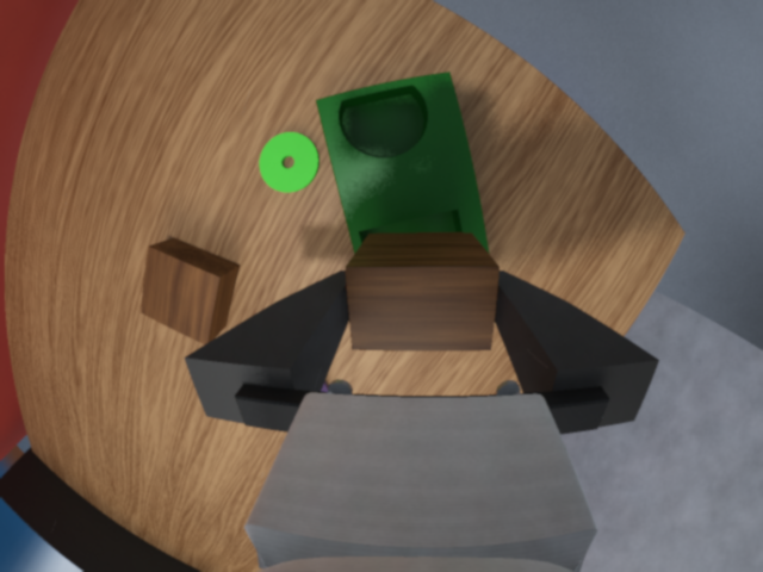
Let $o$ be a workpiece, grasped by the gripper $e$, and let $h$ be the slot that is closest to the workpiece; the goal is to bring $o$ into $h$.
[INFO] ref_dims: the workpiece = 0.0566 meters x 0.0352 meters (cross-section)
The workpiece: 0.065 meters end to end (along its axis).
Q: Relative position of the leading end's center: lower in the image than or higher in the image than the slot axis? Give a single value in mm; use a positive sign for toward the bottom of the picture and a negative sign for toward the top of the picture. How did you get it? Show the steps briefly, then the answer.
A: Leading end at (420, 263), slot at (415, 252)
Gap along the axis ≈ 22.6 mm
Pushed straight in, it lands at (416, 254)
Its miss has a component of 2.4 px toward the bottom of the picture
Scale that way ≈ 1.55 px/mm
Offset = 2.4 / 1.55 = 1.5 mm
Answer: +1.5

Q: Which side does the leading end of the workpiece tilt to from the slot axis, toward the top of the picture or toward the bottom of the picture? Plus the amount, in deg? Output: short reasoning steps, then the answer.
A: Leading end at (420, 263)
50 mm back along its center line: (421, 296)
If it were straight, that would be at (434, 291)
The difference has a component of 5.5 px toward the bottom of the picture
At about 2.26 px/mm, that's 5.5 / 2.26 = 2.4 mm
Its rear end leans asin(2.4 / 50) = 3° that way, so its leading end points toward the top of the picture
Answer: 3 degrees up

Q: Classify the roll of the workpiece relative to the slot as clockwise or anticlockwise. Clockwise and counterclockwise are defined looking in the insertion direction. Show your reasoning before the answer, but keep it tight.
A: Across its leading end, its midline runs from (371, 263) to (470, 263)
Matched to the slot, that would run from (372, 272) to (469, 253)
So it's rolled about 11° clockwise
Answer: clockwise

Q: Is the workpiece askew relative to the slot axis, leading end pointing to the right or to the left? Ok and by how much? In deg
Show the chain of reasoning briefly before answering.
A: Leading end at (420, 263)
50 mm back along its center line: (421, 296)
If it were straight, that would be at (434, 291)
The difference has a component of 12.2 px to the left
At about 2.36 px/mm, that's 12.2 / 2.36 = 5.2 mm
Its rear end leans asin(5.2 / 50) = 6° that way, so its leading end points to the right
Answer: 6 degrees right
